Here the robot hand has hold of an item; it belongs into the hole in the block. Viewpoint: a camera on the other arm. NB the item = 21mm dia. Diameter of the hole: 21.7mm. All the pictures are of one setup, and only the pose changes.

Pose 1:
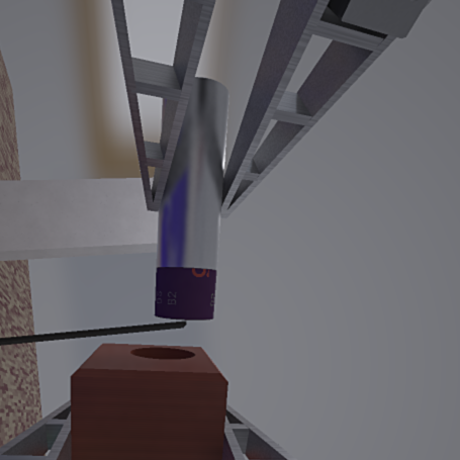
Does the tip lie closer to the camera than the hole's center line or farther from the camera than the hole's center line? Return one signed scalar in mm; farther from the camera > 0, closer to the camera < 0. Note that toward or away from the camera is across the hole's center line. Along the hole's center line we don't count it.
11.2
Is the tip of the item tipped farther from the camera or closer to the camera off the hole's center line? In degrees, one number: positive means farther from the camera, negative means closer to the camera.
0

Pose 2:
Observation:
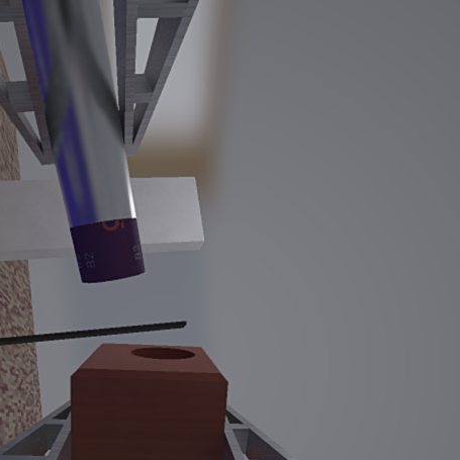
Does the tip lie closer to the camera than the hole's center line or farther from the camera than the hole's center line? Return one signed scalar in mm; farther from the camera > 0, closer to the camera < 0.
5.3
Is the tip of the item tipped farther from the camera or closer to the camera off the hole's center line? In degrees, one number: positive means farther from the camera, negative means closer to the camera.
7

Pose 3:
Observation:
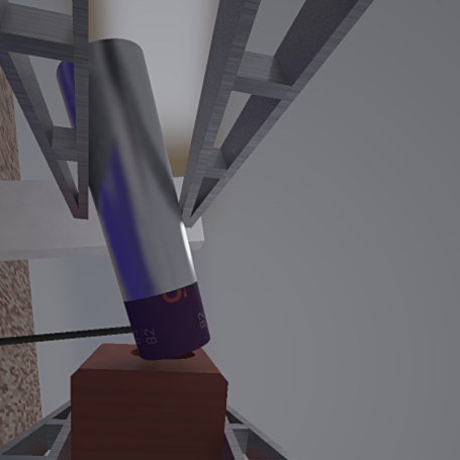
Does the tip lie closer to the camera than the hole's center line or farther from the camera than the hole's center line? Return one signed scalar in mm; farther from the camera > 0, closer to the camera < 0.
-15.0
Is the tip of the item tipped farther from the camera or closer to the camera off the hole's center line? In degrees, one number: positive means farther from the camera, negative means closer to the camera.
5

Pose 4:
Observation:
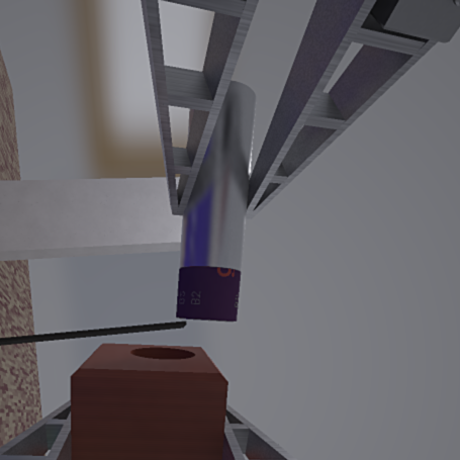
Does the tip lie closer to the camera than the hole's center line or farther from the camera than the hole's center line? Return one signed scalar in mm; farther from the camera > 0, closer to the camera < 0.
8.2
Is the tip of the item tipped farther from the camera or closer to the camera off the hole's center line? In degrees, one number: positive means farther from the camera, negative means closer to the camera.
-4

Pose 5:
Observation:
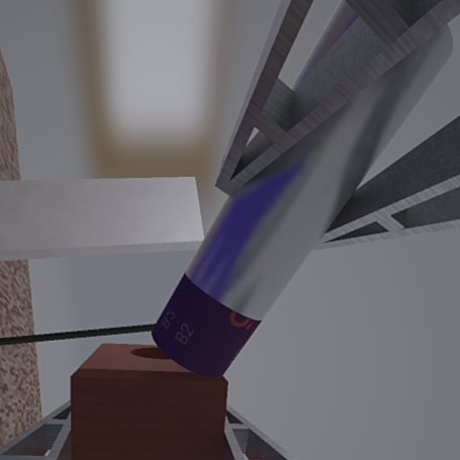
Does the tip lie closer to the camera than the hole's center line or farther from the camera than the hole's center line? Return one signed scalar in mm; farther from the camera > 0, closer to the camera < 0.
-28.6
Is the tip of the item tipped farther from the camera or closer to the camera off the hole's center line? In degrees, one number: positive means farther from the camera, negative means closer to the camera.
14

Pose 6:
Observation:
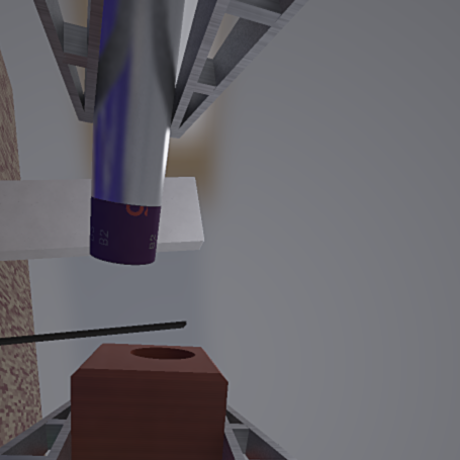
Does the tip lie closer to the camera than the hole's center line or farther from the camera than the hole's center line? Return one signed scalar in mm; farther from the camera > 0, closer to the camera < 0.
4.0
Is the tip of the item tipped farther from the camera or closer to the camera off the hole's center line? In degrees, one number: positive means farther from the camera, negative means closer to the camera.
17

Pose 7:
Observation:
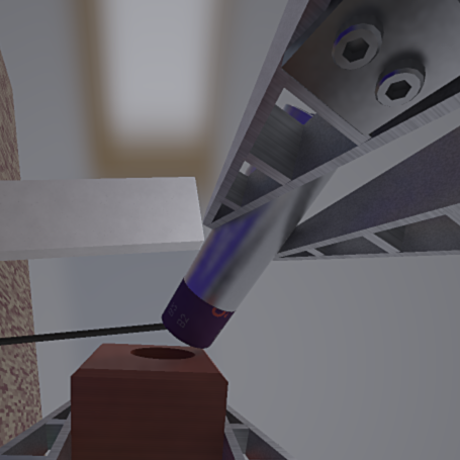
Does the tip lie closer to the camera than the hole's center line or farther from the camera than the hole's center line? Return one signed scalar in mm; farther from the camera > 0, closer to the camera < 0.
13.2
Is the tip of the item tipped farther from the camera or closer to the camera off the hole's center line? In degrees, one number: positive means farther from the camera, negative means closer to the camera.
23

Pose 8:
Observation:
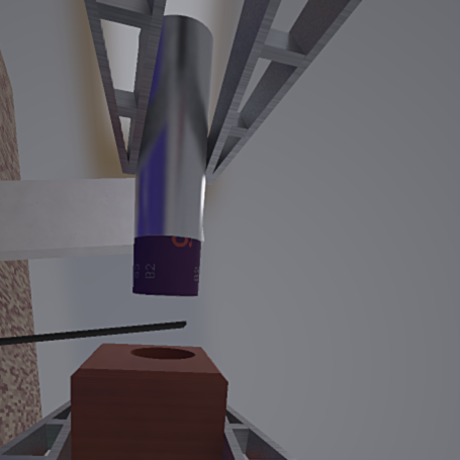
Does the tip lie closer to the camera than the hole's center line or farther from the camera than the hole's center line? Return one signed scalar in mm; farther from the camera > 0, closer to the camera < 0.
0.0
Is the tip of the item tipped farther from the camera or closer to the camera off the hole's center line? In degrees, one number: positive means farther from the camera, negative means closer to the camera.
0
